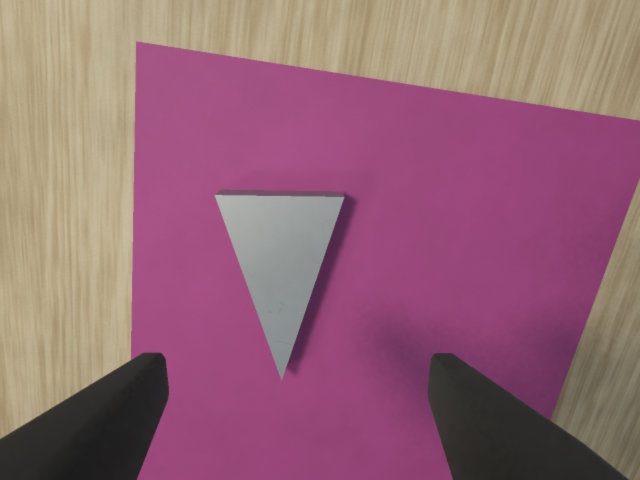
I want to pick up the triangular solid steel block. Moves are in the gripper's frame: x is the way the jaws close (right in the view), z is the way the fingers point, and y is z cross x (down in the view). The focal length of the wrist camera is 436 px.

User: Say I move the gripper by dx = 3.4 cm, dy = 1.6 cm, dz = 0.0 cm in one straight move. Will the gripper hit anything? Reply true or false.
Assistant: false

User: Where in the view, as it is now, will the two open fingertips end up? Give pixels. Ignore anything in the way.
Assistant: (295, 425) and (544, 425)

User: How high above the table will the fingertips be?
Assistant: 12.1 cm
